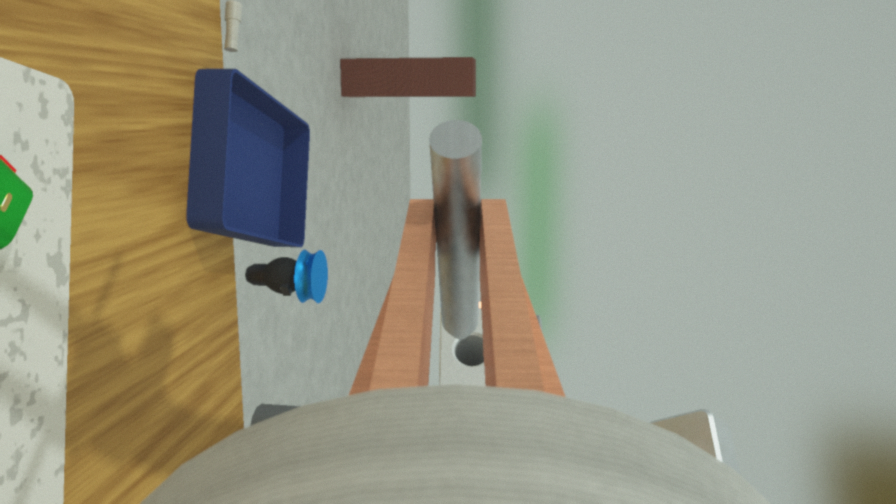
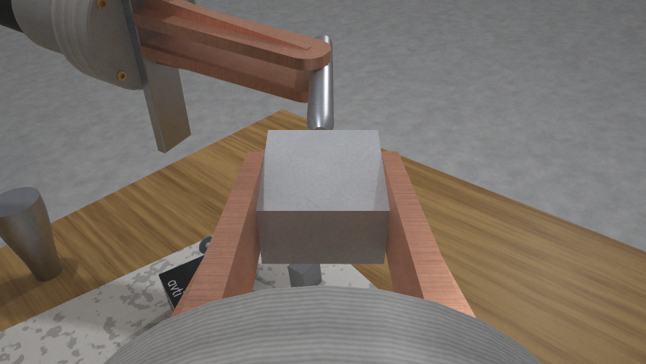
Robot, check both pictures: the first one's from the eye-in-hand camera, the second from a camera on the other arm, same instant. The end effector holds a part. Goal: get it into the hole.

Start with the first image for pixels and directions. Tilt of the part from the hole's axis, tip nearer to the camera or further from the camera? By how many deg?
0°
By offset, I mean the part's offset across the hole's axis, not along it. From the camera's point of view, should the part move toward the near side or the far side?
Toward the far side.
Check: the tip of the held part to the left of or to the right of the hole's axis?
left
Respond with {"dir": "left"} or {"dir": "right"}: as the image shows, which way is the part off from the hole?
{"dir": "left"}
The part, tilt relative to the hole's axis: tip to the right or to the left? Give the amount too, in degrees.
right, 1°
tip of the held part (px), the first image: [460, 330]
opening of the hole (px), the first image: [471, 349]
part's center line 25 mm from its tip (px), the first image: [459, 279]
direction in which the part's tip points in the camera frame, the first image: [0.03, 0.57, 0.82]
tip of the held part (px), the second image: [320, 133]
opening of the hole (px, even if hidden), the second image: [330, 155]
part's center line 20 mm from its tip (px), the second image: [320, 103]
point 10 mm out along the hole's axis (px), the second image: [330, 137]
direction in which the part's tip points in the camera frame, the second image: [-0.01, 0.62, -0.79]
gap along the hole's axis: 17 mm
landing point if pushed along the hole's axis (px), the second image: [319, 164]
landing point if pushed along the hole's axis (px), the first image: [460, 359]
